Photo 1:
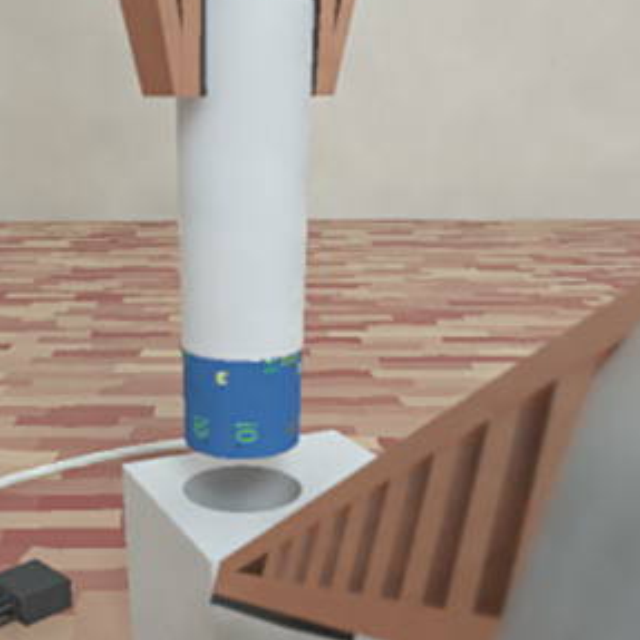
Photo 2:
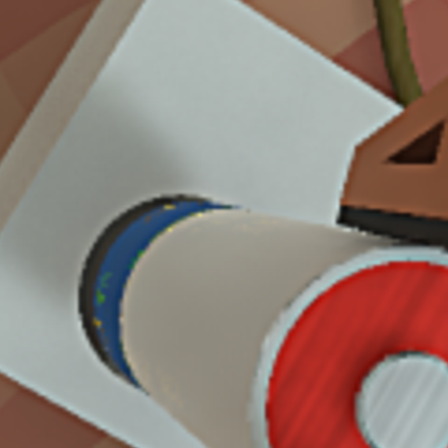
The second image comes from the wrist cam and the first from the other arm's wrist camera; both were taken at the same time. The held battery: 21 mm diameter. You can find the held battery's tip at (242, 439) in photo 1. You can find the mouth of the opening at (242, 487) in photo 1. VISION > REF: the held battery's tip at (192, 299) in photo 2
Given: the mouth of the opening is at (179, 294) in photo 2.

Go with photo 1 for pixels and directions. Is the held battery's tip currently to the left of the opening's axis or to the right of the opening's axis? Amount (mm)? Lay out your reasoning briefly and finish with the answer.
Tip at (242, 439), opening at (242, 487)
Gap along the axis ≈ 9.3 mm
Pushed straight in, it lands at (241, 486)
Its miss has a component of 0.5 px left
Scale that way ≈ 5.35 px/mm
Offset = 0.5 / 5.35 = 0.1 mm
Answer: 0.1 mm left
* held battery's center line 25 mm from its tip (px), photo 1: (242, 302)
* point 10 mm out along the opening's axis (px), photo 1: (242, 437)
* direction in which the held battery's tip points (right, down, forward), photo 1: [0.00, 0.90, 0.43]
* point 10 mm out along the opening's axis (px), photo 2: (197, 303)
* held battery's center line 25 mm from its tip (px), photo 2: (247, 326)
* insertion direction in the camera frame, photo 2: [-0.30, 0.00, 0.95]
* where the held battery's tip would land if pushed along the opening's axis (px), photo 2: (176, 291)
